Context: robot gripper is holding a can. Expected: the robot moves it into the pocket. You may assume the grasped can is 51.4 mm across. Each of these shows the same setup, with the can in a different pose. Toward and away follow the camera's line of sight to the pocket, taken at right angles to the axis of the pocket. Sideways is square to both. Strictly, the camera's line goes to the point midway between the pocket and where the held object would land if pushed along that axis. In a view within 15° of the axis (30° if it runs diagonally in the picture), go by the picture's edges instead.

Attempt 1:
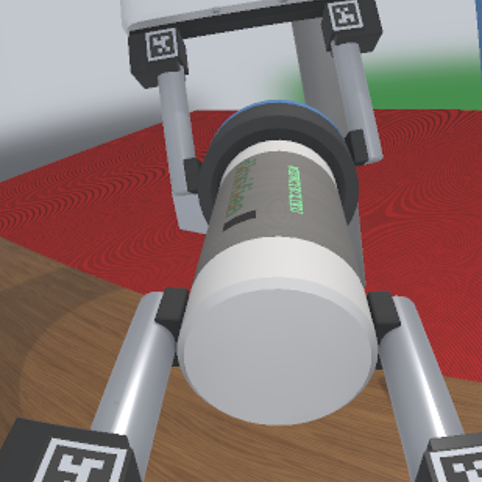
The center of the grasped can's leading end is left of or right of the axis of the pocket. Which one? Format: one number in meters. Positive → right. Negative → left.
0.0000
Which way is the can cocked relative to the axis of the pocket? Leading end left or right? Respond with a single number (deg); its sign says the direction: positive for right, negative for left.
0
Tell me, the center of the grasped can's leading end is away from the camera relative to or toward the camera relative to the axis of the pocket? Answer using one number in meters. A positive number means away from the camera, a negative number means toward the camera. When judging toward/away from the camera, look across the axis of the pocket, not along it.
0.0000
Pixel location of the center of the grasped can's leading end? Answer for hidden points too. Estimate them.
(278, 194)
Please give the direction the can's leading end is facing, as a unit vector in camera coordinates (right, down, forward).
[-0.04, -0.26, 0.96]
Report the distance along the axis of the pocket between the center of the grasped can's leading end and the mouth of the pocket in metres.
0.0010 m

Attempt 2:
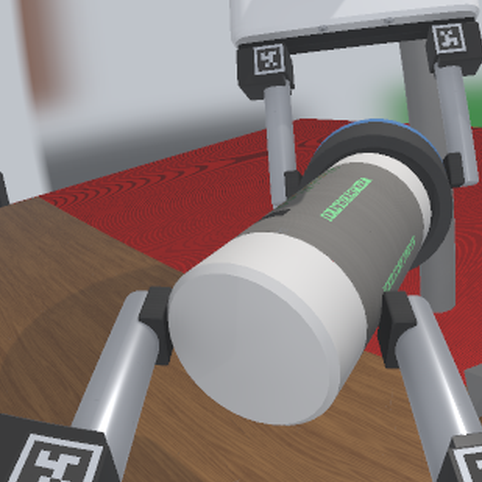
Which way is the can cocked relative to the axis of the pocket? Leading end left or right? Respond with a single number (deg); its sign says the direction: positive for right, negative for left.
15
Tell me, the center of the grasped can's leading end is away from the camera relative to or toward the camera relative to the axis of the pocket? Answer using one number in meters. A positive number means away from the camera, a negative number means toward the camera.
-0.0051
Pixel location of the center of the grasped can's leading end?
(373, 209)
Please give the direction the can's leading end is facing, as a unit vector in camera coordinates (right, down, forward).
[0.42, -0.20, 0.89]
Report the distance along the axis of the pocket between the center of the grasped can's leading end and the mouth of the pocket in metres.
0.0101 m

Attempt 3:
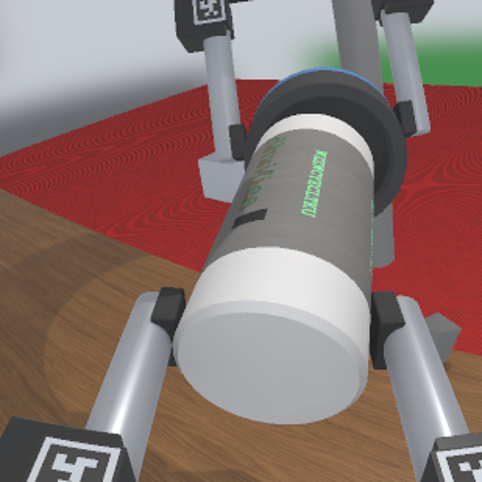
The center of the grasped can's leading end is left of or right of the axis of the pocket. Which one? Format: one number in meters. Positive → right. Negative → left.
-0.0053
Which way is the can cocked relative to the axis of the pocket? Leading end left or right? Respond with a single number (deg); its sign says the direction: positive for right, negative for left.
7
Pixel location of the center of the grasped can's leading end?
(313, 166)
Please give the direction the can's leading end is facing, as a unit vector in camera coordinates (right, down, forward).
[0.13, -0.41, 0.90]
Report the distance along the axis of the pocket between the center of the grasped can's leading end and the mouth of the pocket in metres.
0.0042 m

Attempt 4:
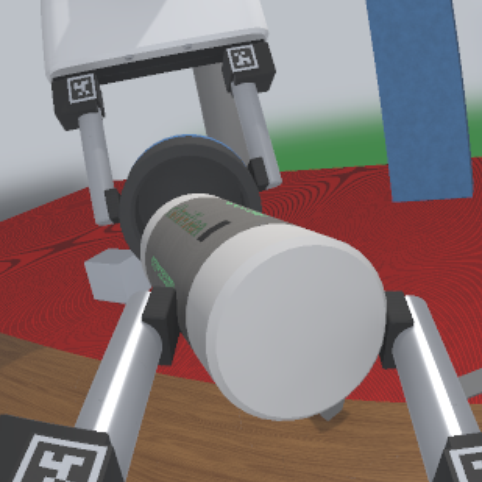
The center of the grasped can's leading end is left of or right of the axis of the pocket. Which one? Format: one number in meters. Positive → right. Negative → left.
0.0014
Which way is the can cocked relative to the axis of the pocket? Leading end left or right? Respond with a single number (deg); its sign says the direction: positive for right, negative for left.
-13
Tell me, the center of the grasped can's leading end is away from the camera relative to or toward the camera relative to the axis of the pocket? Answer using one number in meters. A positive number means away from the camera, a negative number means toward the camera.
0.0070
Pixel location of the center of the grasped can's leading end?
(196, 250)
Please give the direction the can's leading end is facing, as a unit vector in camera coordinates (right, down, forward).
[-0.43, 0.03, 0.90]
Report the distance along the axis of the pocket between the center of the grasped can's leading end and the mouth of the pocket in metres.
Unclear from this far: about 0.0100 to 0.0370 m. A closer look would settle it.

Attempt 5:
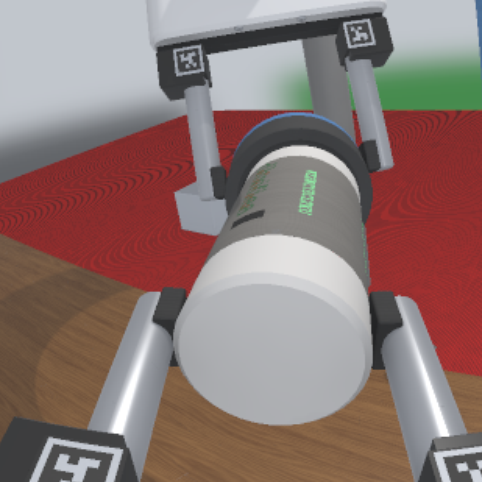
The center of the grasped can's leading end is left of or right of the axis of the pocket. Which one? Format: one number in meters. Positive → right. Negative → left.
0.0011
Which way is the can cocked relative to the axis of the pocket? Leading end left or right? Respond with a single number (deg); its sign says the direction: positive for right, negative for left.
6
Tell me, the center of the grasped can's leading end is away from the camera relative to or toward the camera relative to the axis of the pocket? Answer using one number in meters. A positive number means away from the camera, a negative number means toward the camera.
-0.0081
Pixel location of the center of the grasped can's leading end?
(301, 200)
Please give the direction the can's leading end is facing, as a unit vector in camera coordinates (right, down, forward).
[0.07, -0.23, 0.97]
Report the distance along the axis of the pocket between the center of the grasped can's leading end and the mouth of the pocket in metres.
0.0197 m

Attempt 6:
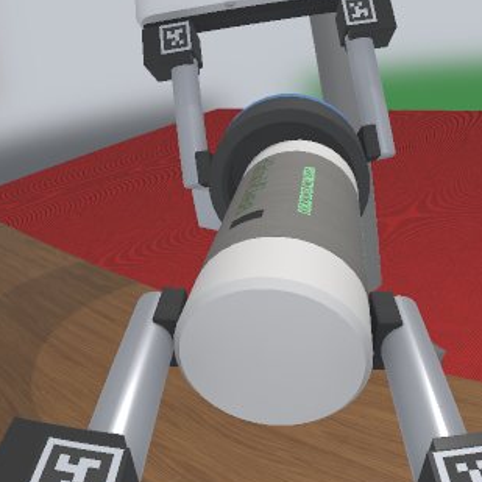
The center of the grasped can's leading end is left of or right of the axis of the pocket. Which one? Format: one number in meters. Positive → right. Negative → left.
0.0047
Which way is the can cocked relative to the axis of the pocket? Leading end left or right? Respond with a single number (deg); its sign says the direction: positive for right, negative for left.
3
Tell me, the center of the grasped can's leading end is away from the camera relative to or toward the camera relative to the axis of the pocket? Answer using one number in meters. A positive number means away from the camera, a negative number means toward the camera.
0.0025
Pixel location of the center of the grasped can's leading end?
(299, 194)
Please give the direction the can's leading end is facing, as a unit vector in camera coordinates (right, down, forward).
[0.06, -0.26, 0.96]
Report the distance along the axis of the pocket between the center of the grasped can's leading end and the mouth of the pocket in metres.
0.0015 m

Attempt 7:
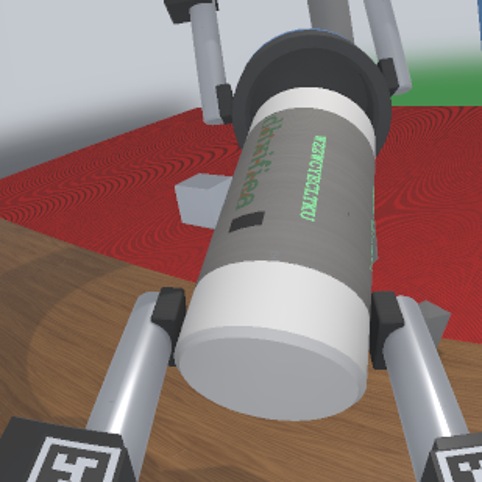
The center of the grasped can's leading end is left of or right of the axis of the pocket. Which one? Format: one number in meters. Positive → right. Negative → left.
-0.0021
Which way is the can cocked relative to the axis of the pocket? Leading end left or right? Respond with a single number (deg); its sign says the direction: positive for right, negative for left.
13
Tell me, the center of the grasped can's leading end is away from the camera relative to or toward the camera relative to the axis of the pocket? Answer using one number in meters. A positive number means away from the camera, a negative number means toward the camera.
0.0049
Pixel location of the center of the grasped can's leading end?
(312, 138)
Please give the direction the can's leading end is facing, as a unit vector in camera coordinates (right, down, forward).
[0.12, -0.56, 0.82]
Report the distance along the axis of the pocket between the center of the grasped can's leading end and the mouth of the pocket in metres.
Unclear when looking along the axis: about 0.0010 to 0.0250 m. A look from the side would settle it.

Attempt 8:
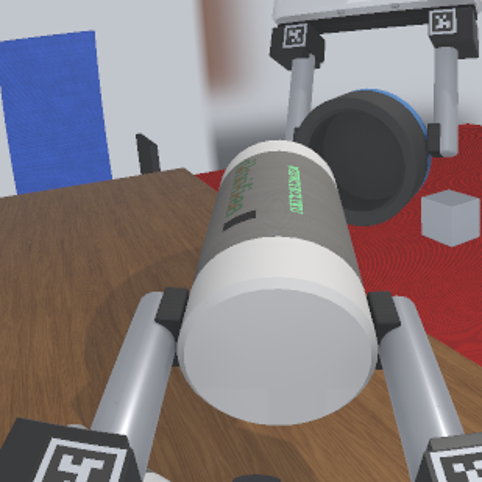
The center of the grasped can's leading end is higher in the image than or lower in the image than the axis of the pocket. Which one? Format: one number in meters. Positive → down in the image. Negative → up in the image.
-0.0069
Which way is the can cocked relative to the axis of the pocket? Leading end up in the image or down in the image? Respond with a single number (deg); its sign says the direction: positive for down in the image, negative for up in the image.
-20
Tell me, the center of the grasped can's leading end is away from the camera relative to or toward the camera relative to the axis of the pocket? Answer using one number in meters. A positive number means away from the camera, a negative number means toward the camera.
0.0051
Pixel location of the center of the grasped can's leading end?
(278, 194)
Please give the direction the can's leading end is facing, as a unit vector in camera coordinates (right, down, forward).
[-0.04, -0.26, 0.96]
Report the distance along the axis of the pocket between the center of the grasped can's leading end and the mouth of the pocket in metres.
0.0603 m
